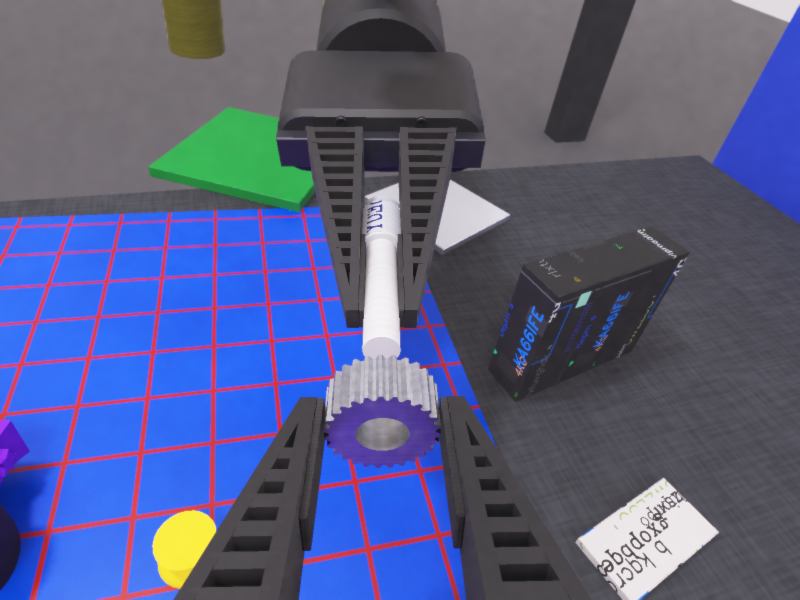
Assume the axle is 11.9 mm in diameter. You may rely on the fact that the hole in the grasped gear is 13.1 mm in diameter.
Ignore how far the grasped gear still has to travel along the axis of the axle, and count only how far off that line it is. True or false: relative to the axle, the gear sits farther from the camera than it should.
False
